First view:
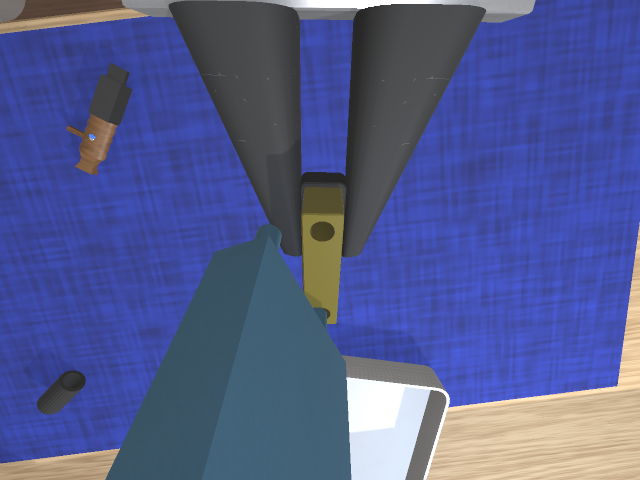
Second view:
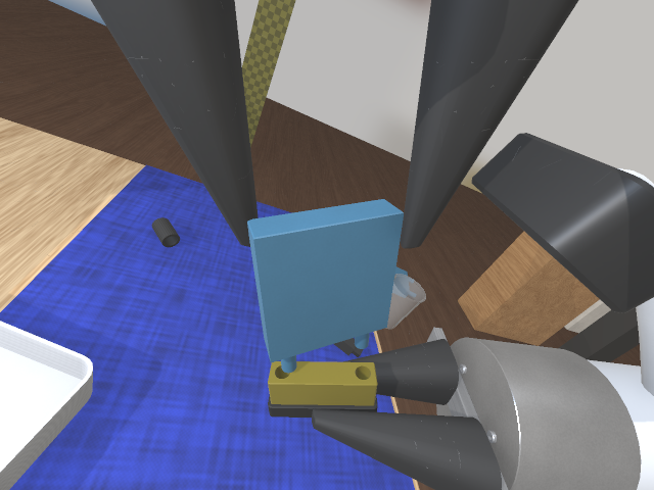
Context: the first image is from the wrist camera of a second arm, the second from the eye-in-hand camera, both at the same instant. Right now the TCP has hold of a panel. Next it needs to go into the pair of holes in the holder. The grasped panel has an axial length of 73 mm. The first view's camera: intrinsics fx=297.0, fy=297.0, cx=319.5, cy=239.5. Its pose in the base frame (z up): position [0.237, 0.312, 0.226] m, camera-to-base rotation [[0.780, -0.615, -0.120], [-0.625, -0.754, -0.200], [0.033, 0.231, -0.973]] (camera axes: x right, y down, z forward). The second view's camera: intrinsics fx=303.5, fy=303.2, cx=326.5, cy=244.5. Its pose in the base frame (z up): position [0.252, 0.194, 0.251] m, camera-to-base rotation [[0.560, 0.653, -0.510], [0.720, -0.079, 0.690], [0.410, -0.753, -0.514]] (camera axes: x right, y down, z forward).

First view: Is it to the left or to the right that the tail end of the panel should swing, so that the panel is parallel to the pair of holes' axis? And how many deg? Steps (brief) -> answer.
Leading end at (296, 277)
30 mm back along its center line: (284, 367)
If it were straight, that would be at (285, 367)
The difference has a component of 1.1 px to the left
At about 4.28 px/mm, that's 1.1 / 4.28 = 0.3 mm
Its tail end leans asin(0.3 / 30) = 1° that way, so its leading end points to the right
Answer: 1° right
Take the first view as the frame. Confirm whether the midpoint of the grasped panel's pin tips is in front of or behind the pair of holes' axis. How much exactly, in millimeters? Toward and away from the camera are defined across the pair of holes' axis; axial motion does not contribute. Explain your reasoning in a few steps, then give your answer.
The first view: leading end at (296, 277), pair of holes at (321, 277)
The second view: leading end at (326, 355), pair of holes at (322, 372)
Let g be the gap along the axis, d the offset away from the first view's camera, and s the offset to the right in the first view
s ≈ -8.1 mm
In the first view it looks 0.0 mm out along the axis: 0.7 g + 0.71 d + 0.04 s = 0.0
In the second view it looks 1.9 mm across the axis (right is positive): -1.0 d - 0.09 s = 1.9
Solving: g = 1.7 mm, d = -1.2 mm
Answer: 1.2 mm in front
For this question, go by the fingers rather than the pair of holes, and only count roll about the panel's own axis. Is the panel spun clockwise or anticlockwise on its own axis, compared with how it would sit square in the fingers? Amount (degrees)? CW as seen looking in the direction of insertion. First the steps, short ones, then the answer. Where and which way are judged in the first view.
Across its leading end, its midline runs from (286, 279) to (305, 274)
Square in the fingers, that would run from (285, 276) to (306, 277)
So it's rolled about 22° anticlockwise
Answer: 22° anticlockwise
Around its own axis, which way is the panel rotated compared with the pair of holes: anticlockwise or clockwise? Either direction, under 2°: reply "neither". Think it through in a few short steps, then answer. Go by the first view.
Across its leading end, its midline runs from (286, 279) to (305, 274)
Matched to the pair of holes, that would run from (285, 276) to (306, 277)
So it's rolled about 22° anticlockwise
Answer: anticlockwise
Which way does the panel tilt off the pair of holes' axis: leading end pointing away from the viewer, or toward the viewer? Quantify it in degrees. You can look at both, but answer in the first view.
0°
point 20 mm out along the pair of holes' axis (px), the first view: (320, 330)
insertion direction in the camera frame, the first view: [0.02, -0.61, 0.79]
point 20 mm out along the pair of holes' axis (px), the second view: (322, 342)
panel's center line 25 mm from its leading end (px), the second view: (326, 316)
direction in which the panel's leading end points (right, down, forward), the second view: [0.00, 0.86, 0.51]
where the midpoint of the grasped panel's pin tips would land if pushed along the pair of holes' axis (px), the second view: (326, 357)
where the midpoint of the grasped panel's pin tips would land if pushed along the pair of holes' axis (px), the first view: (296, 273)
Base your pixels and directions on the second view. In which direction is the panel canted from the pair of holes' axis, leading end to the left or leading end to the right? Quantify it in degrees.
0°
